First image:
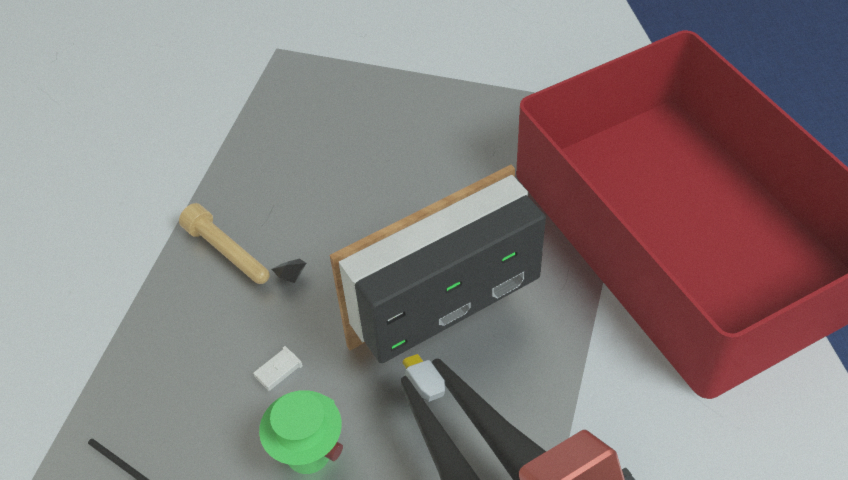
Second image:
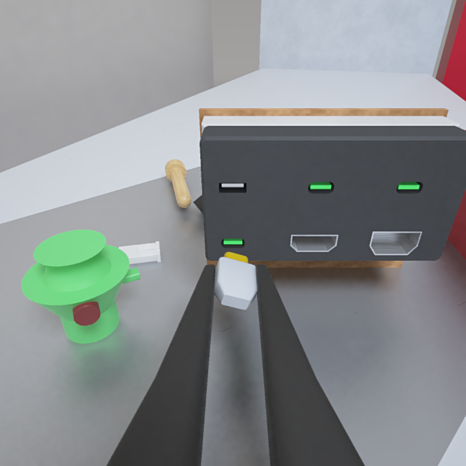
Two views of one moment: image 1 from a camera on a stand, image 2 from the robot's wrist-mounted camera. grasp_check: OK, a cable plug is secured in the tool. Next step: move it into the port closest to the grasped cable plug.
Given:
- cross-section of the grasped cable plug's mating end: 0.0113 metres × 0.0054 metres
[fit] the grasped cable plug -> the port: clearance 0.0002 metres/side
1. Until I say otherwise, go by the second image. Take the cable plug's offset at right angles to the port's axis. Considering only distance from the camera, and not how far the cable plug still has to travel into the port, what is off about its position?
It is too far from the camera

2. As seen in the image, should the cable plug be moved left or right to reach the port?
Left

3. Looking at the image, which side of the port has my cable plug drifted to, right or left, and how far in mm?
Right, 1.4 mm

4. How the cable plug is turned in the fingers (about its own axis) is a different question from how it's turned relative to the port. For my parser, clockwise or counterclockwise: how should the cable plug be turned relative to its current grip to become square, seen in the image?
counterclockwise

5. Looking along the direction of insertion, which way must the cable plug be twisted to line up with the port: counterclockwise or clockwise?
counterclockwise

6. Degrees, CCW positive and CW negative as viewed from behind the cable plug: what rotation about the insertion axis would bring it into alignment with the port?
18°

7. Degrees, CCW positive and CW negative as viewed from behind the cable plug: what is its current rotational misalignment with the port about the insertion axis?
-18°
